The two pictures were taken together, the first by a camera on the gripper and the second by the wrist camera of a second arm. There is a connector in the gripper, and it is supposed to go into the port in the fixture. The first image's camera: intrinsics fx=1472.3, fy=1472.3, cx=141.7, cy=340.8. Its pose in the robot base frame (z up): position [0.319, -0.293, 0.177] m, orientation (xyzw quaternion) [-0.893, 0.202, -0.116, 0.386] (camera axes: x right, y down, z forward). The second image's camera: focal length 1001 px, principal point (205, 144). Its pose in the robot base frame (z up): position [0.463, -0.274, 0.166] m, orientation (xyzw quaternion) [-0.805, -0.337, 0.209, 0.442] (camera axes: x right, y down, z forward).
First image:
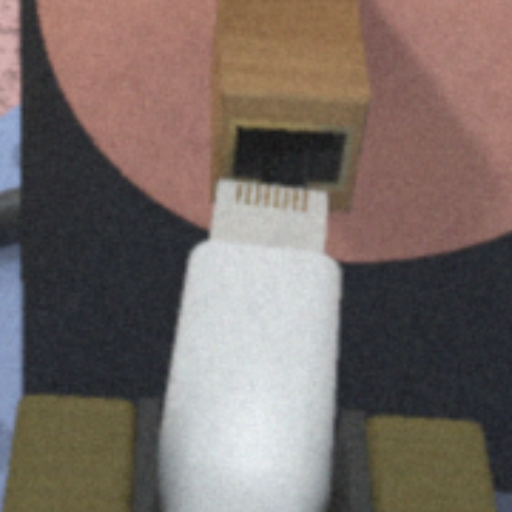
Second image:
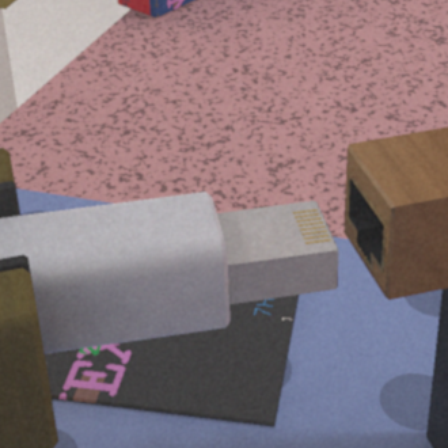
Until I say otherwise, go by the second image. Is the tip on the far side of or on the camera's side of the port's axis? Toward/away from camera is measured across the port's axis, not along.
far side
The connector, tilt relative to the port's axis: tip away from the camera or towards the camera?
towards
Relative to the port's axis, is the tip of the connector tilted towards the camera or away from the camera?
towards
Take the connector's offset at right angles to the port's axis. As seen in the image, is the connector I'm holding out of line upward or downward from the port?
downward
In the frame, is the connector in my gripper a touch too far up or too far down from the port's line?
down
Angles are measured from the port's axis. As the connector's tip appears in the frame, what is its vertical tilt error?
Tip tilted down
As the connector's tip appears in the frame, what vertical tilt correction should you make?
Tip tilted up
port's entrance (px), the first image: (288, 154)
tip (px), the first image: (269, 209)
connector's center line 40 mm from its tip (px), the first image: (240, 484)
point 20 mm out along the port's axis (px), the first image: (295, 273)
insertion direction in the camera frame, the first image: [0.04, -0.67, 0.74]
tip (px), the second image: (327, 243)
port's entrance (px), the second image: (365, 221)
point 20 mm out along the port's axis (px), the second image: (222, 248)
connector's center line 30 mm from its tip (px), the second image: (109, 273)
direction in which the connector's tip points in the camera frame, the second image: [0.99, -0.12, 0.11]
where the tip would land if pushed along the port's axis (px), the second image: (359, 237)
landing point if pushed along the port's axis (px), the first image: (268, 183)
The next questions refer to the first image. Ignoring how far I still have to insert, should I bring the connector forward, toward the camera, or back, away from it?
I should bring it forward.
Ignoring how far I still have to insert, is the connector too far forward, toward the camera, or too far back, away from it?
It's too far back.
